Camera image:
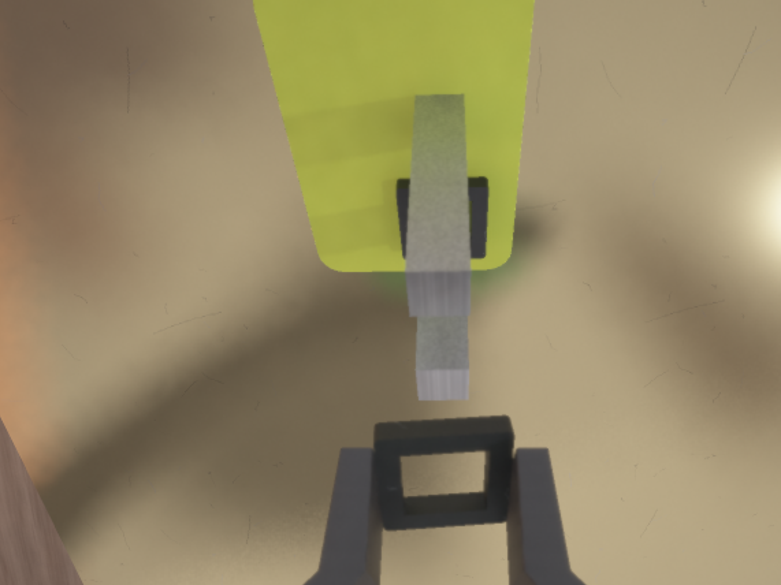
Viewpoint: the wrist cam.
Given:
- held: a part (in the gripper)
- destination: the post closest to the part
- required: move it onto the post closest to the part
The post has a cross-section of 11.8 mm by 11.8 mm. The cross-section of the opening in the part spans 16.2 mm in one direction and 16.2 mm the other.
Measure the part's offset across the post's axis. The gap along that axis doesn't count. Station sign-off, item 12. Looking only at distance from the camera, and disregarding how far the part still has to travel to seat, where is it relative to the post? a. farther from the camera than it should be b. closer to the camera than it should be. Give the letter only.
b

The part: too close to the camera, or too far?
Too close

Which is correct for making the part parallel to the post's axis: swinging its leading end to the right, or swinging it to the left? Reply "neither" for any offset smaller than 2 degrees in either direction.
Right

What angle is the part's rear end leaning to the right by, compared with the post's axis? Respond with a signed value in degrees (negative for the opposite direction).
4.4

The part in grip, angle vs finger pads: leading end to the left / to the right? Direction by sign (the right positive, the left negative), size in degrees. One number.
-4.5

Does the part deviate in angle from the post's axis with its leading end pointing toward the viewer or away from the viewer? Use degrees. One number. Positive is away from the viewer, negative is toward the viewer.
16.4

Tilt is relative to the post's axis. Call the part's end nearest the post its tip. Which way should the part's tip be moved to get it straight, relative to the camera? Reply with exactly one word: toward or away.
toward
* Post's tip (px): (442, 385)
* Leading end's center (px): (443, 466)
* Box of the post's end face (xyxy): [415, 369, 469, 400]
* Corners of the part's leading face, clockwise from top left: (373, 421), (510, 413), (503, 504), (383, 512)
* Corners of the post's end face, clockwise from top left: (415, 370), (469, 369), (468, 399), (418, 400)
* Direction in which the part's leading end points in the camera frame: [-0.08, -0.61, 0.78]
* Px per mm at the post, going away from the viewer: 2.6
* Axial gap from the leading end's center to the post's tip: 23.9 mm
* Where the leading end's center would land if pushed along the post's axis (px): (443, 368)
